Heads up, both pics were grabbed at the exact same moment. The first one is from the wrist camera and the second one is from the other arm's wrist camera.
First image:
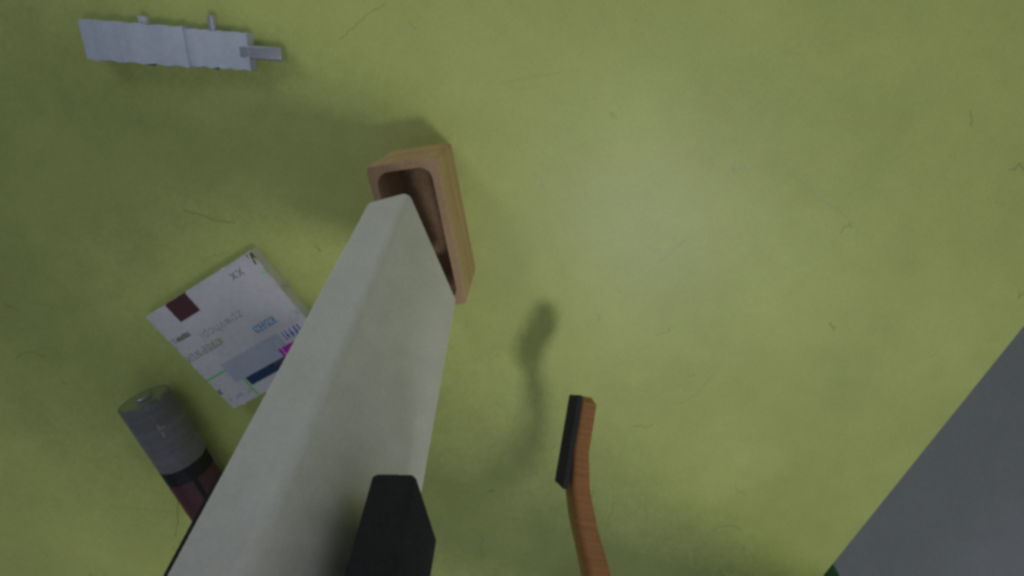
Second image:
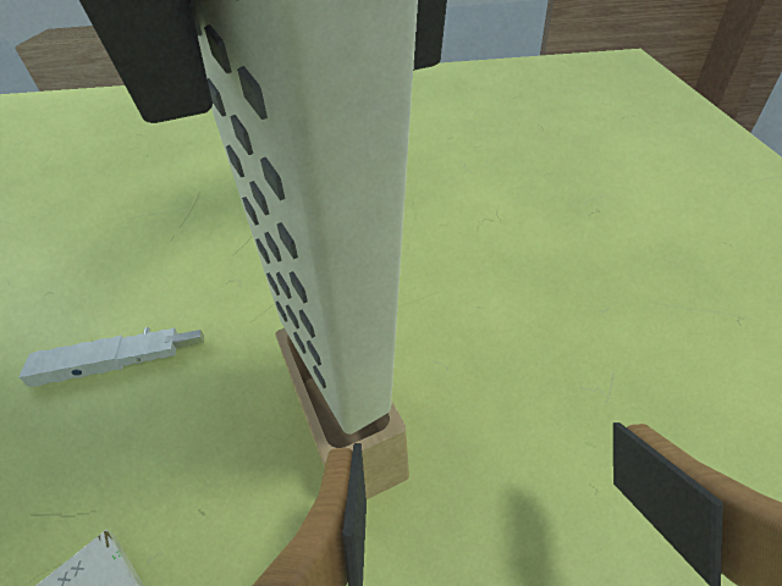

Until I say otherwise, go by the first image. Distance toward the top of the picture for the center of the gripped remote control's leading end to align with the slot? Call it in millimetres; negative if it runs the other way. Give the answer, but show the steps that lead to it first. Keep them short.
Tip at (414, 255), slot at (418, 239)
Gap along the axis ≈ 9.8 mm
Pushed straight in, it lands at (420, 245)
Its miss has a component of 6.7 px toward the bottom of the picture
Scale that way ≈ 2.78 px/mm
Offset = 6.7 / 2.78 = 2.4 mm
So: 2.4
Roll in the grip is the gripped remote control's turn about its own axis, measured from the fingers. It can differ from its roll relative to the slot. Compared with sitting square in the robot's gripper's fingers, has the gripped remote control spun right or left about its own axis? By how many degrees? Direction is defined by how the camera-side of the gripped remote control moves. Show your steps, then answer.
Across its tip, its midline runs from (396, 260) to (432, 251)
Square in the fingers, that would run from (394, 256) to (434, 255)
So it's rolled about 13° left
So: 13 deg left
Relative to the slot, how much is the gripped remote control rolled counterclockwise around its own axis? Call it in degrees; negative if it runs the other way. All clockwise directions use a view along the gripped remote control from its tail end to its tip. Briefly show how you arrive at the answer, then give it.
Across its tip, its midline runs from (396, 260) to (432, 251)
Matched to the slot, that would run from (395, 258) to (433, 253)
So it's rolled about 7° counterclockwise
So: 7
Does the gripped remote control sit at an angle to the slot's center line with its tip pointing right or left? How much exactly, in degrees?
2 deg left
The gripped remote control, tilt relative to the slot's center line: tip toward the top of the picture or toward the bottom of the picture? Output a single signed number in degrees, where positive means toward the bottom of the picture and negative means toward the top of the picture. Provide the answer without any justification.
-12
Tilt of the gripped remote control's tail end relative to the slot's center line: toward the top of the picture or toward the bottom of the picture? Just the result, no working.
Down
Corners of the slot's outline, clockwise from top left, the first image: (374, 173), (429, 165), (458, 298), (408, 304)
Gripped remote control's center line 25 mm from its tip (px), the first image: (399, 302)
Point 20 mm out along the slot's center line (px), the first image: (404, 260)
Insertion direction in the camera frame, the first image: [0.04, -0.41, 0.91]
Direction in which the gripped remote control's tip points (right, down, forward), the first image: [0.02, -0.59, 0.81]
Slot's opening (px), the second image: (333, 374)
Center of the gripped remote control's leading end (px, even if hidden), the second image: (332, 360)
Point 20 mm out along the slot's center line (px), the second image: (323, 330)
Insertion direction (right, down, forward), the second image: [0.07, 0.72, 0.69]
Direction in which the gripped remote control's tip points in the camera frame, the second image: [-0.02, 0.57, 0.82]
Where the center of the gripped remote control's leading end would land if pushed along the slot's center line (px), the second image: (337, 380)
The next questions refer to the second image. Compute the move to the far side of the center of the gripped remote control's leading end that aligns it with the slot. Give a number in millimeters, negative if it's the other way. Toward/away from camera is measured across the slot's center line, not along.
2.4
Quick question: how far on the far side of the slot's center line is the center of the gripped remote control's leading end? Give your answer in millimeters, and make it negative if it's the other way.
-2.4
